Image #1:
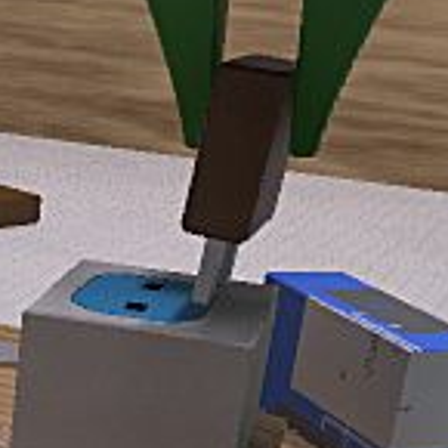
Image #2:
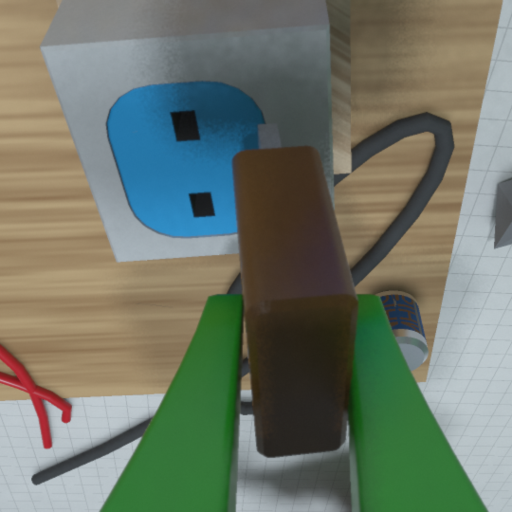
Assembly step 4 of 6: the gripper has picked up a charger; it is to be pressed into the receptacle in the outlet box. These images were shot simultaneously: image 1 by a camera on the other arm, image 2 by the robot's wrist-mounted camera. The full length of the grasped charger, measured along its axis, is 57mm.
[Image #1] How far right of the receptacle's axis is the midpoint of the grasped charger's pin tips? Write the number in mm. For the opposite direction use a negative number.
16.3
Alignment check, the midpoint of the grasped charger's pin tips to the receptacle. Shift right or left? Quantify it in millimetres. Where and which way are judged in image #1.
16.3 mm left
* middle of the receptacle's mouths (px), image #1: (144, 296)
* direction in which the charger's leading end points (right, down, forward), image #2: [-0.12, -0.68, 0.72]
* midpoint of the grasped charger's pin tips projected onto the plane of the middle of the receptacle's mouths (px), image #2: (268, 167)
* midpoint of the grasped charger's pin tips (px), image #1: (210, 292)
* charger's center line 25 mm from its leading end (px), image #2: (281, 254)
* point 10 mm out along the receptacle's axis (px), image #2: (191, 196)
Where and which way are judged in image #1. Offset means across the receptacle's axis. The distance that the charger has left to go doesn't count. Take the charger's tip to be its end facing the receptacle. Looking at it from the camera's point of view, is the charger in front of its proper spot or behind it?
front
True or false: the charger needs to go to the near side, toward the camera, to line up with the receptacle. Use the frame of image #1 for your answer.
False
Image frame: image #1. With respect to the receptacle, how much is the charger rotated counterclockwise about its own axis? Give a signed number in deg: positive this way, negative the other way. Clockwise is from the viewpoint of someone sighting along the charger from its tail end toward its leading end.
-4
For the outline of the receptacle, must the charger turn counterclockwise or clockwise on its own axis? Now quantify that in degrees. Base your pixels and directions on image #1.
4° counterclockwise
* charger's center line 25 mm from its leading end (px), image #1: (234, 196)
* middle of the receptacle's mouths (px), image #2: (194, 167)
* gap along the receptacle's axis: 3.8 mm
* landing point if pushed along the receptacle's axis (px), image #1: (208, 307)
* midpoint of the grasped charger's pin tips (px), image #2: (269, 177)
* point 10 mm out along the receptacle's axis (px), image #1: (149, 259)
